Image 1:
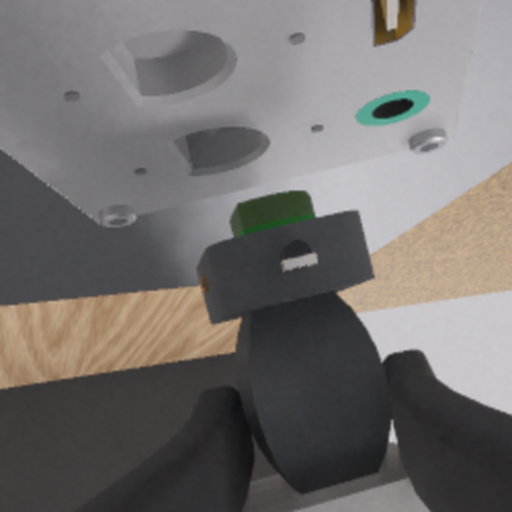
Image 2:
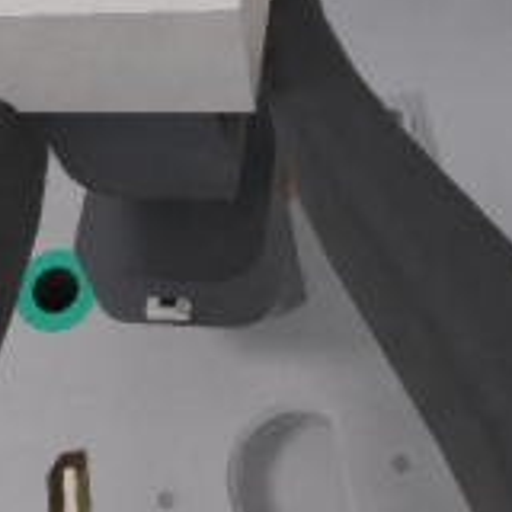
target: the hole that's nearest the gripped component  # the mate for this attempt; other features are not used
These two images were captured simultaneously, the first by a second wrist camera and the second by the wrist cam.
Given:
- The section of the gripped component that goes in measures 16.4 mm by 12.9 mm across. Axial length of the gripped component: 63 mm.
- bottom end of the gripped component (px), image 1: [260, 204]
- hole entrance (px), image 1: [212, 152]
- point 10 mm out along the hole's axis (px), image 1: [225, 213]
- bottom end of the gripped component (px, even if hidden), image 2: [210, 221]
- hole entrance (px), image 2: [262, 254]
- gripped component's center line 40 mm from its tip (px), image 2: [140, 20]
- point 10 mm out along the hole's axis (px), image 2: [253, 223]
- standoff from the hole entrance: 9.4 mm
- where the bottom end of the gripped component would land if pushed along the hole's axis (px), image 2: [220, 250]
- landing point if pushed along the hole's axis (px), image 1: [248, 148]
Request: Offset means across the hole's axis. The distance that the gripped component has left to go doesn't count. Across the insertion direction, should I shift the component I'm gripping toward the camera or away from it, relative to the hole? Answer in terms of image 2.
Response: I should shift it toward the camera.
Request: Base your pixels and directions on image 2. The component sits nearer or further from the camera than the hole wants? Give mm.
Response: Further, 2.3 mm.
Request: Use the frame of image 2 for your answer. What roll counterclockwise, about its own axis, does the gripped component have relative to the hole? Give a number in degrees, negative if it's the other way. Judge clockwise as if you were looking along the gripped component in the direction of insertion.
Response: -14
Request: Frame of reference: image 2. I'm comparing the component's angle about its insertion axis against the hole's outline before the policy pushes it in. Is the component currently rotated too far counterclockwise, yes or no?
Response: No.
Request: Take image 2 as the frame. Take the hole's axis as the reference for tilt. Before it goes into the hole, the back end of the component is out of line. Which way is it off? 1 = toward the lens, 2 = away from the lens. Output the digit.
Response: 2
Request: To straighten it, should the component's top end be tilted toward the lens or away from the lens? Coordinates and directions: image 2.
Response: Toward the lens, 10 degrees.
